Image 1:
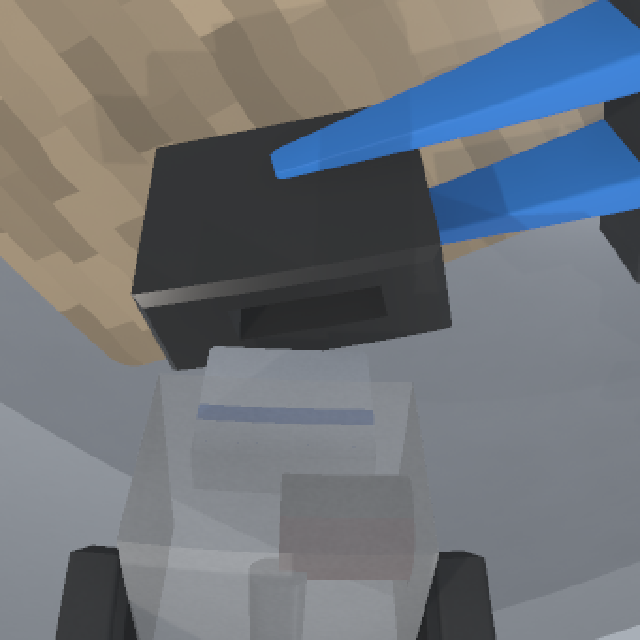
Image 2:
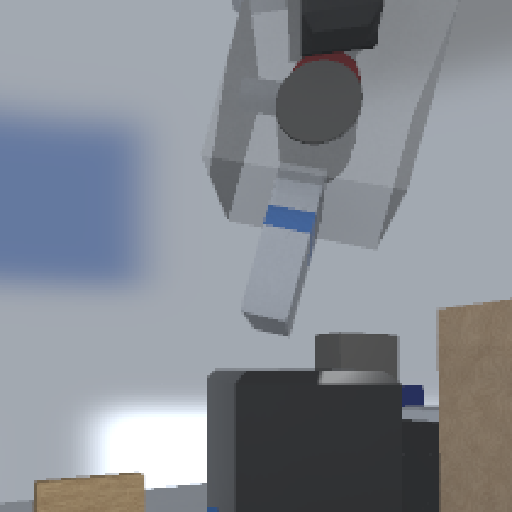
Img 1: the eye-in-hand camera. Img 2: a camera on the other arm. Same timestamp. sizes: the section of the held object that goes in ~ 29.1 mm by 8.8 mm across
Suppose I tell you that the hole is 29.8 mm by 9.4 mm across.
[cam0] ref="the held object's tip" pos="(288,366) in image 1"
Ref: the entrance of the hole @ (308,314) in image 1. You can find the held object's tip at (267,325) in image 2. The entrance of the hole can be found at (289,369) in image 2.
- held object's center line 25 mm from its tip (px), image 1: (283,460)
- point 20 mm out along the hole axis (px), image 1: (312,400)
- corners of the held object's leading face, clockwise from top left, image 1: (214,346), (362,351), (359,384), (215,379)
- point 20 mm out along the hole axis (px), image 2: (289,270)
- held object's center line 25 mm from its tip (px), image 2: (298,211)
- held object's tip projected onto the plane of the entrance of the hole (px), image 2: (267,369)
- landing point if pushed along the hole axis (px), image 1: (287,328)
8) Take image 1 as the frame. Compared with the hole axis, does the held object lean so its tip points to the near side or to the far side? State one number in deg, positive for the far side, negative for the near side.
+14.9
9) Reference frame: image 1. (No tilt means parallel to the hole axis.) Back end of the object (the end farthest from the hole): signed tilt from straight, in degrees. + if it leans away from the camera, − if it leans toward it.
-14.9°
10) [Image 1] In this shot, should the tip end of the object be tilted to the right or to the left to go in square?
It should be tilted to the left.
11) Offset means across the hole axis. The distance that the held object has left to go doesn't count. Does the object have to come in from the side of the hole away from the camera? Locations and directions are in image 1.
Yes
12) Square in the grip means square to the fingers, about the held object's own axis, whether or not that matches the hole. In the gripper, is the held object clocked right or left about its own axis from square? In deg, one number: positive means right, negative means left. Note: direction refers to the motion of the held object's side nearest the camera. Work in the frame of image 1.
+0.1
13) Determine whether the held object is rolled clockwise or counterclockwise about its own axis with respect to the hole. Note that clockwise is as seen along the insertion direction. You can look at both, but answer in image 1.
clockwise
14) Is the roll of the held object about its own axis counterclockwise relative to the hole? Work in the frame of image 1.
no
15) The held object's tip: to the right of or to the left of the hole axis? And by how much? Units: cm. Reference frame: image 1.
0.41 cm left
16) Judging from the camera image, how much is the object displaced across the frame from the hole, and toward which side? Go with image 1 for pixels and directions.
4.1 mm toward the left
